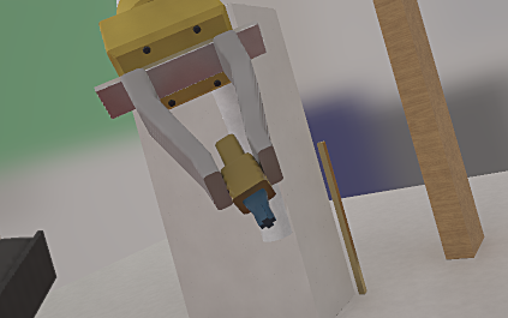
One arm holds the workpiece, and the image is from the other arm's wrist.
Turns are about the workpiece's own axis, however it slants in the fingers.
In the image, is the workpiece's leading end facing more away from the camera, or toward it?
toward
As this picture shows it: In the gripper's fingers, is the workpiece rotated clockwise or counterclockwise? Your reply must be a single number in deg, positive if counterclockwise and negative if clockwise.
11
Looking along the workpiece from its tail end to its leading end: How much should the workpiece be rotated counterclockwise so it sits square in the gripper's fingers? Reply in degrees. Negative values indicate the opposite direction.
11
